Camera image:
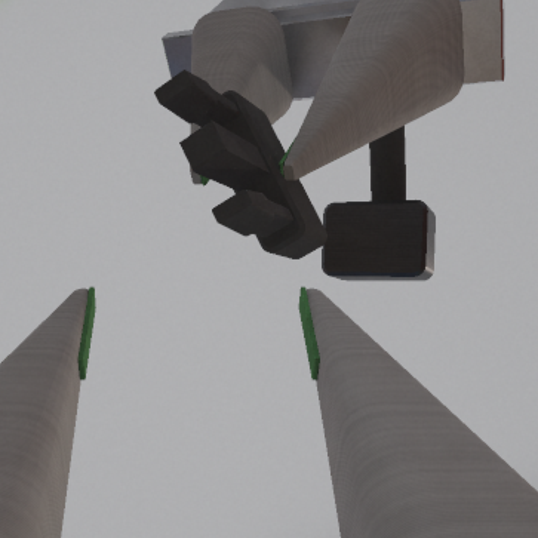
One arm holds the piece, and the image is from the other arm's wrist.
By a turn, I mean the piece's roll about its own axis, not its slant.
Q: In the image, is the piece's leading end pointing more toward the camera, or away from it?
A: Toward

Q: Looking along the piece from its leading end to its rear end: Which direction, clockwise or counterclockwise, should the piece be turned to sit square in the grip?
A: Clockwise
